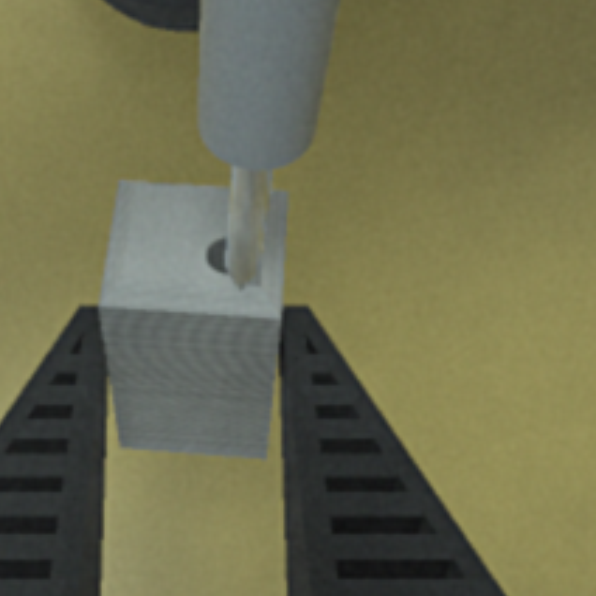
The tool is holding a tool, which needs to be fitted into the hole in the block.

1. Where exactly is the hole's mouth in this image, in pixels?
(228, 255)
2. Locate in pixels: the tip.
(240, 289)
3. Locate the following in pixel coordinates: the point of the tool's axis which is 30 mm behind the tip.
(258, 108)
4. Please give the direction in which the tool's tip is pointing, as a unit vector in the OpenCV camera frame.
[-0.01, 0.43, 0.90]
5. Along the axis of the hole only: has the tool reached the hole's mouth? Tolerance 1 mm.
yes
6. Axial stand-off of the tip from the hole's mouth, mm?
0.2 mm
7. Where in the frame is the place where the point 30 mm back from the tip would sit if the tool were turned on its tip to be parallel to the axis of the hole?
(249, 80)
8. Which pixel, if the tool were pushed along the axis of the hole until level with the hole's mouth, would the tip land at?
(239, 290)
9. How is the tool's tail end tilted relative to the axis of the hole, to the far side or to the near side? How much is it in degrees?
near side, 6 degrees
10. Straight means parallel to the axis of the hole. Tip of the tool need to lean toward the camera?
Yes
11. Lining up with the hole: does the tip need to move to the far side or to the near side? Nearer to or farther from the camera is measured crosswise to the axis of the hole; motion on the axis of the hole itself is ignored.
far side
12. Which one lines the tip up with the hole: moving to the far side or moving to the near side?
far side
